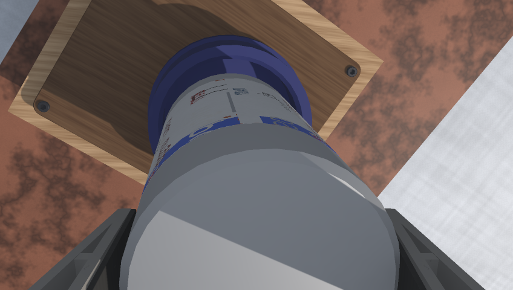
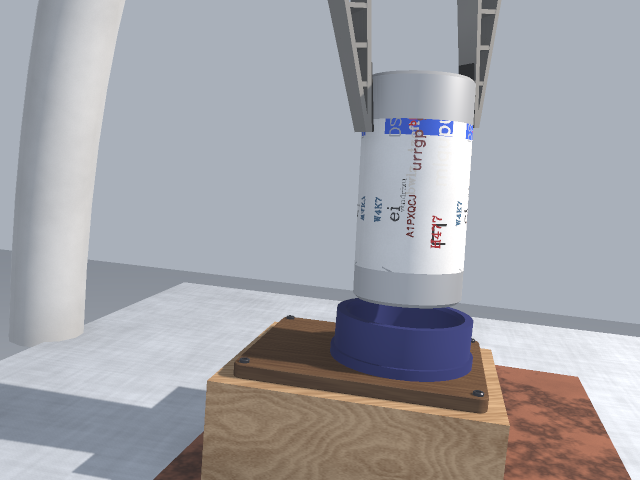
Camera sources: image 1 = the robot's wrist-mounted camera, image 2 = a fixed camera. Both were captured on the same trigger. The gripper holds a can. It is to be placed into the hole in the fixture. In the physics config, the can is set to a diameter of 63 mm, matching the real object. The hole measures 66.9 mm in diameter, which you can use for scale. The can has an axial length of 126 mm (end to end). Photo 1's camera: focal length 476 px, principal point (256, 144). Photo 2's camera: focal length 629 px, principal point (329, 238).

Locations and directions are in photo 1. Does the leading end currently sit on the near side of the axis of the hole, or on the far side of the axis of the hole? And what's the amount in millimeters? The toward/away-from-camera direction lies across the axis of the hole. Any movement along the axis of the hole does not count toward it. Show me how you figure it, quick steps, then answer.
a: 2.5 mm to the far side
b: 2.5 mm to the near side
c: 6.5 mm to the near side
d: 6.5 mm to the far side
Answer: Photo 1: leading end at (230, 139), hole at (231, 128)
Photo 2: leading end at (406, 298), hole at (404, 312)
Let g be the gap along the axis, d the offset away from photo 1's camera, and s the offset to the right in photo 1
s ≈ -1.9 mm
In photo 1 it looks 5.0 mm out along the axis: 0.29 g + 0.96 d + 0.01 s = 5.0
In photo 2 it looks 8.2 mm out along the axis: 0.97 g - 0.16 d + 0.16 s = 8.2
Solving: g = 9.2 mm, d = 2.5 mm
Answer: a
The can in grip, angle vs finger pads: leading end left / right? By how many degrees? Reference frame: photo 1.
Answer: 6° left
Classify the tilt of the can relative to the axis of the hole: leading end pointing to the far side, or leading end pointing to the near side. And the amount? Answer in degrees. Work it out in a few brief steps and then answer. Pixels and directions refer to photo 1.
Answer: If it were straight, the can would be seen about 18° from end-on
It's seen about 15° from end-on
Its tail end leans 18 - 15 = 3° to the near side, so its leading end points to the far side
Answer: 3° to the far side
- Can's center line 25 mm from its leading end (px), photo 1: (234, 154)
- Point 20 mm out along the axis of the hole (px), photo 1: (235, 140)
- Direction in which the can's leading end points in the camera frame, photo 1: [-0.11, -0.27, 0.96]
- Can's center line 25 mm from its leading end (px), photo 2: (409, 256)
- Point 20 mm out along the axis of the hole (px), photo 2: (407, 279)
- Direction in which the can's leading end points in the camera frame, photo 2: [-0.05, 1.00, 0.08]
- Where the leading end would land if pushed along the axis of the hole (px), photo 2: (405, 313)
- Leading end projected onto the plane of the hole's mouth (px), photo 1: (229, 133)
